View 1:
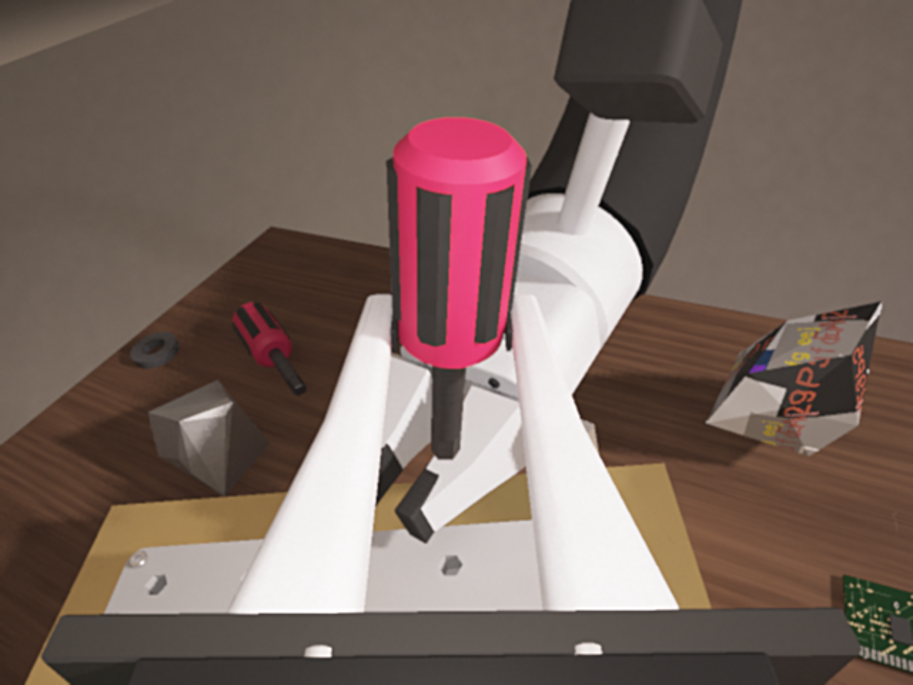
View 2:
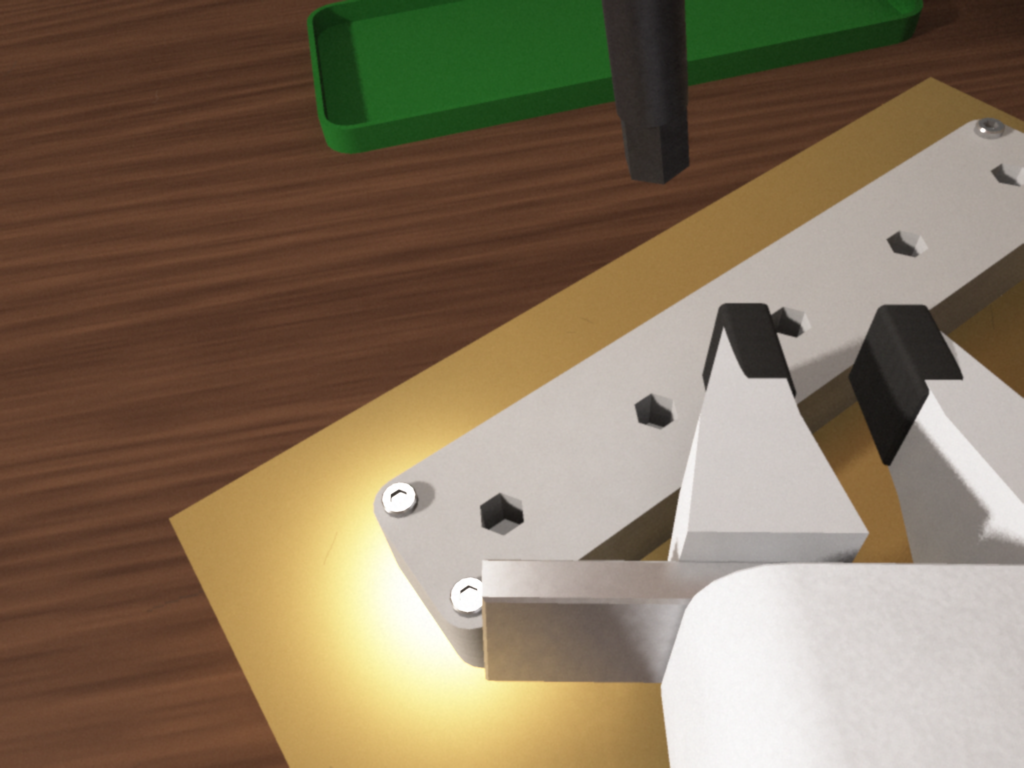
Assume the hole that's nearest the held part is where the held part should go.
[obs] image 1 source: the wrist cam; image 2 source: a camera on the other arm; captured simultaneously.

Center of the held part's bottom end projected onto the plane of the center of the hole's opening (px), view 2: [637, 436]
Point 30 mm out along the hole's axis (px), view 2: [666, 307]
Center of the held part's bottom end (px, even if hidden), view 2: [657, 164]
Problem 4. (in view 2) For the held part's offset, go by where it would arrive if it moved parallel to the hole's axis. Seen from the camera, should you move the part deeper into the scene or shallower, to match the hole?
Deeper
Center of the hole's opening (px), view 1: [450, 565]
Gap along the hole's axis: 0.064 m
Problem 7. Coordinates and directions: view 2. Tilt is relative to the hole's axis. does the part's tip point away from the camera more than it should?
yes
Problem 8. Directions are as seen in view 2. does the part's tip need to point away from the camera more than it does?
no
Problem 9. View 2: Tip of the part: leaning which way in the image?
Right
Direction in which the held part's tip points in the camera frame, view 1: [-0.04, 0.74, 0.67]
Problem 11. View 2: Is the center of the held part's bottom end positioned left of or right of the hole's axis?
Left
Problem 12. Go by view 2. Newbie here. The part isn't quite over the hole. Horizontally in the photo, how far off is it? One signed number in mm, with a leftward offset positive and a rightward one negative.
+3 mm
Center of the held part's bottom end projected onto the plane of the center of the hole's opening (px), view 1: [468, 558]
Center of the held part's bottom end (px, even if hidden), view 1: [445, 450]
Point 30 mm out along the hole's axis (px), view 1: [438, 521]
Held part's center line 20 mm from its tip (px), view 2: [645, 29]
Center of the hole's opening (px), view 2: [656, 411]
